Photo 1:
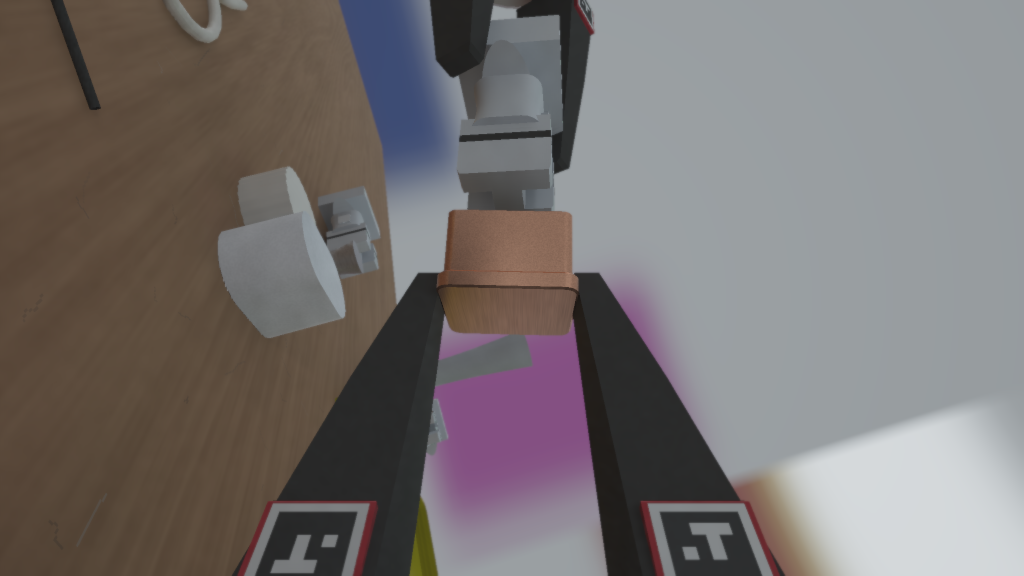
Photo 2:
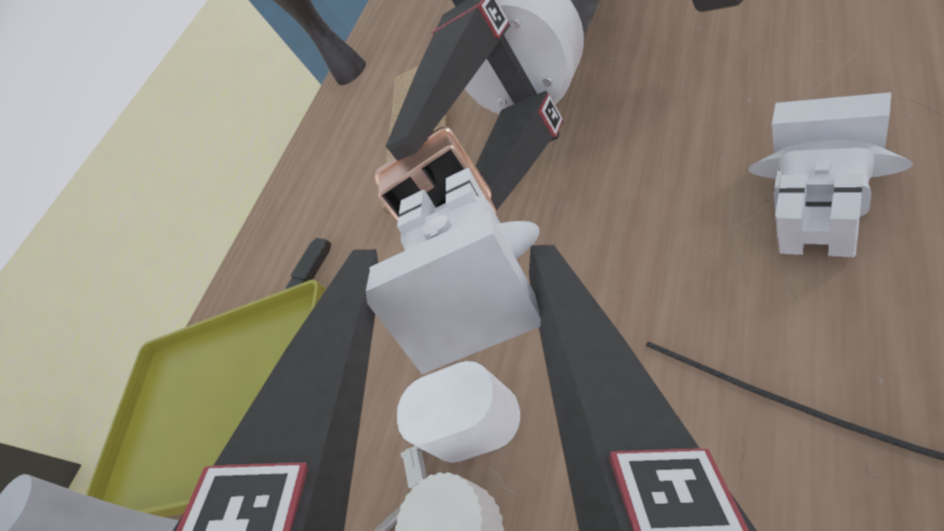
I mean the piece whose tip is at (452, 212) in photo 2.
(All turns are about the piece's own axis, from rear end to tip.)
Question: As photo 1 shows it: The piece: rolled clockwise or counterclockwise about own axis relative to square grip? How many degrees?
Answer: clockwise, 26 degrees
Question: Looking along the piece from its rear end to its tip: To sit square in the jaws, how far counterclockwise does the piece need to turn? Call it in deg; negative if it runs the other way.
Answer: -26
